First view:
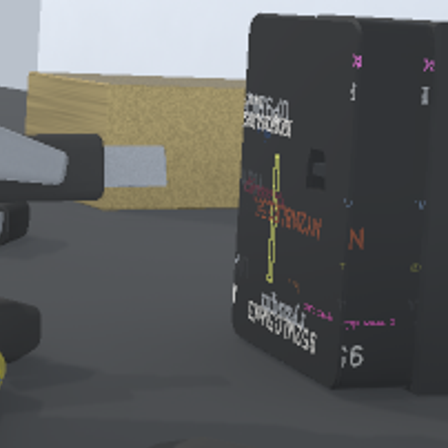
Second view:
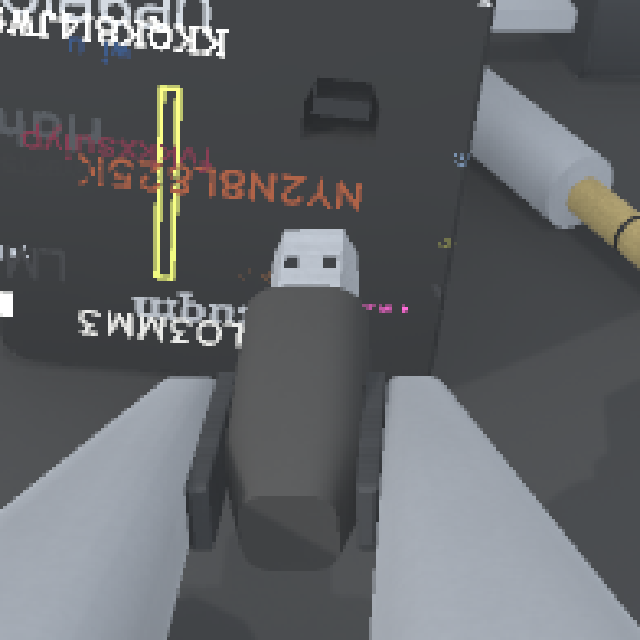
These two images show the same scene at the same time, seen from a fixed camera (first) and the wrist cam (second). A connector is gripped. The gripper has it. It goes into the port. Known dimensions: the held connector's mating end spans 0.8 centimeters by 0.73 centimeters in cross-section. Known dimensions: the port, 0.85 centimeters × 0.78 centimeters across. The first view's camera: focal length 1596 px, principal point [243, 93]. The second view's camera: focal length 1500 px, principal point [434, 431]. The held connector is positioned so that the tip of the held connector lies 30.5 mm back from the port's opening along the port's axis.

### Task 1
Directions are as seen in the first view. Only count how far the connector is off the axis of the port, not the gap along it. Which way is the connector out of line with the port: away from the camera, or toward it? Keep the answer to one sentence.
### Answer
It is out of line away from the camera.
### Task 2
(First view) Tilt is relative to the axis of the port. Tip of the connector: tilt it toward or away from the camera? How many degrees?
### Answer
Away, 2.3°
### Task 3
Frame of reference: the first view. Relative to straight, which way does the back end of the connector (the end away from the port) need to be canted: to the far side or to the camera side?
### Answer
Camera side
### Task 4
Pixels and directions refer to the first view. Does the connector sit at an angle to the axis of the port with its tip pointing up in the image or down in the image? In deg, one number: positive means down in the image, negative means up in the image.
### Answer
-2.1
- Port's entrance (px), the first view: [316, 170]
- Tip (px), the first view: [160, 166]
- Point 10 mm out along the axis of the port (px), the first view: [267, 169]
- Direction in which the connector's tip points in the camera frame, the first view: [0.94, 0.00, 0.34]
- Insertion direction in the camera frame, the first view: [0.93, 0.04, 0.37]
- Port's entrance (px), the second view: [341, 111]
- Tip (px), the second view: [316, 259]
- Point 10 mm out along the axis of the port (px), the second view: [341, 156]
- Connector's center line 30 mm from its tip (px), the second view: [295, 471]
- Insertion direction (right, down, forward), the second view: [-0.04, -0.64, 0.77]
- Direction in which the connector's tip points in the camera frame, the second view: [0.00, -0.66, 0.75]
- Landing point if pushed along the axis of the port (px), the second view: [321, 110]
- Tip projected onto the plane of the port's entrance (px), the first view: [311, 169]
